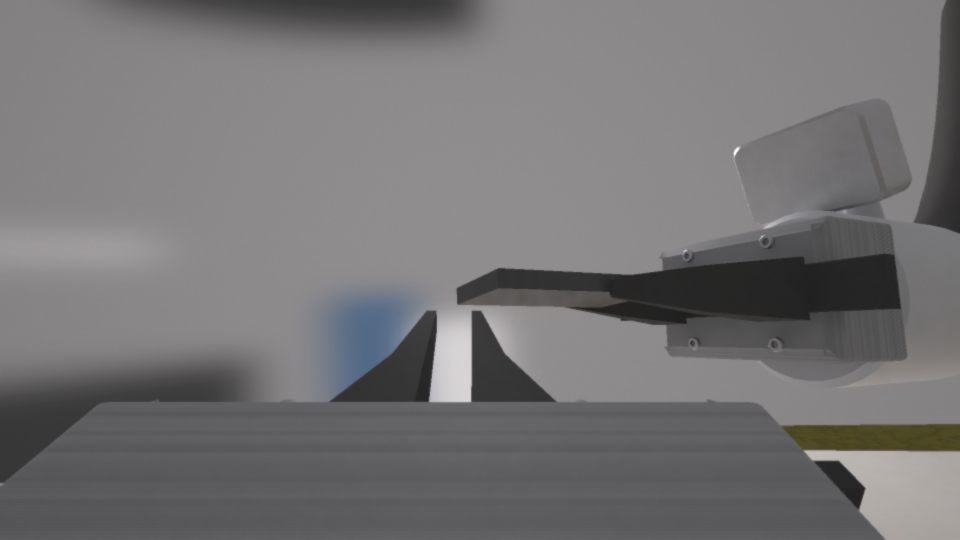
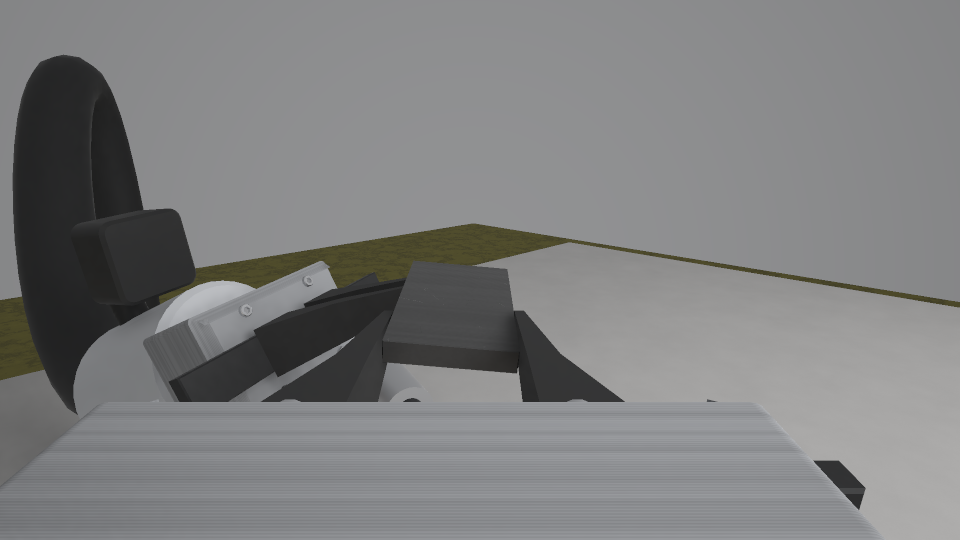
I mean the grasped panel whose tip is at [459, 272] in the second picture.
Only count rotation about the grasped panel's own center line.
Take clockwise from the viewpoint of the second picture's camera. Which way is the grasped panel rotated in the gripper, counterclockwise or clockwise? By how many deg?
5.0° clockwise
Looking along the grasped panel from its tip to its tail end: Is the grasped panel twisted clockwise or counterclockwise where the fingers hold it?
Counterclockwise
